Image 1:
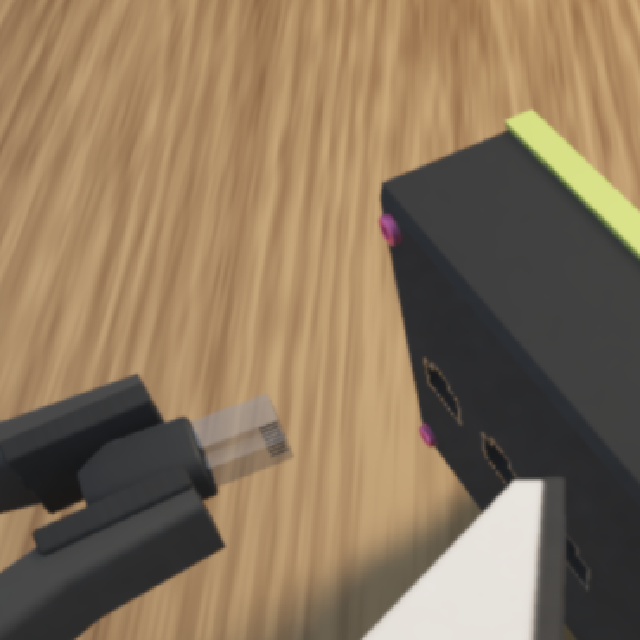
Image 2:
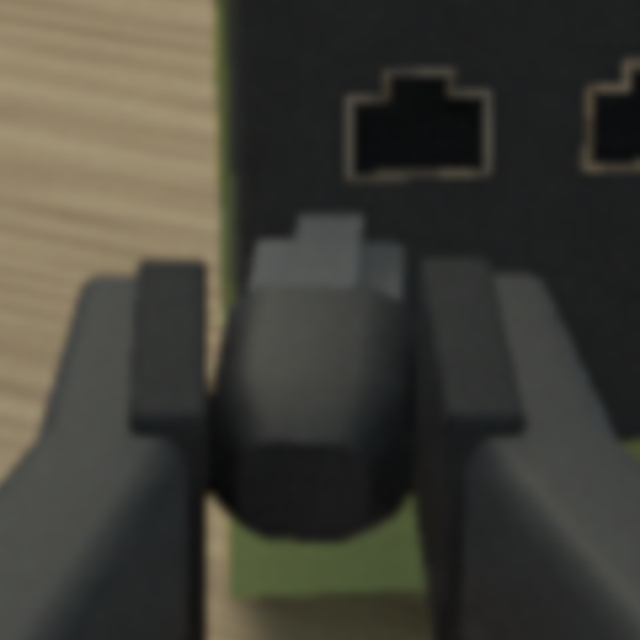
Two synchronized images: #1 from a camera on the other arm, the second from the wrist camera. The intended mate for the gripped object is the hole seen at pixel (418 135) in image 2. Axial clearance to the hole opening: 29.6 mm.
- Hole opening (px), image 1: (442, 391)
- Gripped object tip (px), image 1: (281, 425)
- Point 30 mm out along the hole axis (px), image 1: (303, 463)
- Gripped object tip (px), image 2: (330, 277)
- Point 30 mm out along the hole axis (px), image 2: (460, 270)
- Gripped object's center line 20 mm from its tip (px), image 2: (315, 390)
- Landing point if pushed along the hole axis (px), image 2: (302, 144)
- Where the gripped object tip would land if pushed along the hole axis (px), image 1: (416, 358)

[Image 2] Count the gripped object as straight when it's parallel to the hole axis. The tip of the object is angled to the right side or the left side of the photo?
It is angled to the right side.

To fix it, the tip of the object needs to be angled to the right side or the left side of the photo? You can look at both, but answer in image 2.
It needs to be angled to the left side.

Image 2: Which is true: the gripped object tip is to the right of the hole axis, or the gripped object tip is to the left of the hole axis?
Left

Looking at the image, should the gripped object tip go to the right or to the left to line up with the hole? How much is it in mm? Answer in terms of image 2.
10 mm right

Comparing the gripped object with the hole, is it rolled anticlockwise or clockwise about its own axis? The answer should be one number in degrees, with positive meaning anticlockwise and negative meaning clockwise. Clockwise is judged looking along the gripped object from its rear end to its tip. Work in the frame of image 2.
-2

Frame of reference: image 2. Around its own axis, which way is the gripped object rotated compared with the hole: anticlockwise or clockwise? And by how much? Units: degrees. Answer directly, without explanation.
2° clockwise

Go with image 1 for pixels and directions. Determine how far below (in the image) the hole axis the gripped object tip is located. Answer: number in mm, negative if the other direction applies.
-8

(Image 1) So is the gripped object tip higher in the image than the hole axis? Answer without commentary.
Yes
